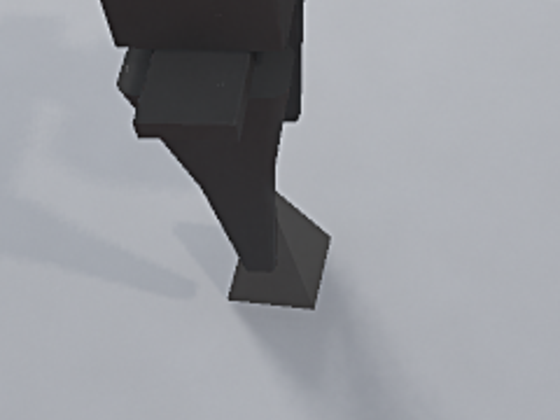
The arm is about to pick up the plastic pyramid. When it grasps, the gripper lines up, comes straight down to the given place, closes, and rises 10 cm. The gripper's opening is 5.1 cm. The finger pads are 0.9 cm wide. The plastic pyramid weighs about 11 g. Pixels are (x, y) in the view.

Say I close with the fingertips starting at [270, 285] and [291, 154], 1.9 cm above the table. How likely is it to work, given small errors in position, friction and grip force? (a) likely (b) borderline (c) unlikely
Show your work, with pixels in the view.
Way in: clear.
The fingers overlap it by 2.1 cm from their tips.
Width at the pads: 1.6 cm
Once gripped, the pads press on it about 15° from head-on.
Weight: about 11 g
Center of mass: [275, 247], 0.2 cm horizontally from the middle of where it's gripped
The pads can hold that.
Answer: a
